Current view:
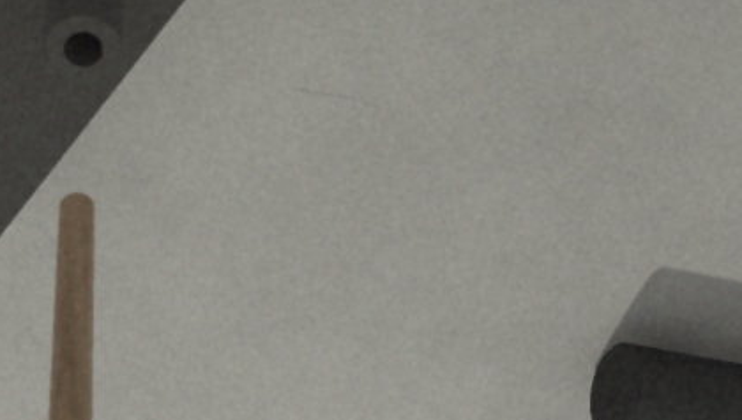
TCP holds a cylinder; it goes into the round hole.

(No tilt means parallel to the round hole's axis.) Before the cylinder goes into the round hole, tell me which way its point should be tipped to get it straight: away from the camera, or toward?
Toward
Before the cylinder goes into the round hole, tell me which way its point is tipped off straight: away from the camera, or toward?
Away
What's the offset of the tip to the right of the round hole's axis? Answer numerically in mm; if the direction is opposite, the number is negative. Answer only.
0.1
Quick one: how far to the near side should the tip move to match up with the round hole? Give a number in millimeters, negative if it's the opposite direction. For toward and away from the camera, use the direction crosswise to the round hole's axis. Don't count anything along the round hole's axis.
0.7
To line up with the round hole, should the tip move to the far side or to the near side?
near side
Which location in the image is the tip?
[77, 207]
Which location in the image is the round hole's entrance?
[83, 49]
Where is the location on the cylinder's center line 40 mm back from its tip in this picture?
[70, 412]
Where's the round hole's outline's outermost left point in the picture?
[63, 48]
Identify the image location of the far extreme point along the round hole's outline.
[82, 66]
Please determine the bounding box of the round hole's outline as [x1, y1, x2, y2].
[63, 31, 103, 66]
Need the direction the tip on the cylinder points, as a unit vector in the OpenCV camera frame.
[-0.04, -0.54, 0.84]
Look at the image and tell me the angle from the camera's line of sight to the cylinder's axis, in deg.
31 degrees
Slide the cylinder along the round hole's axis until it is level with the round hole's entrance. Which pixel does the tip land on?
[83, 53]
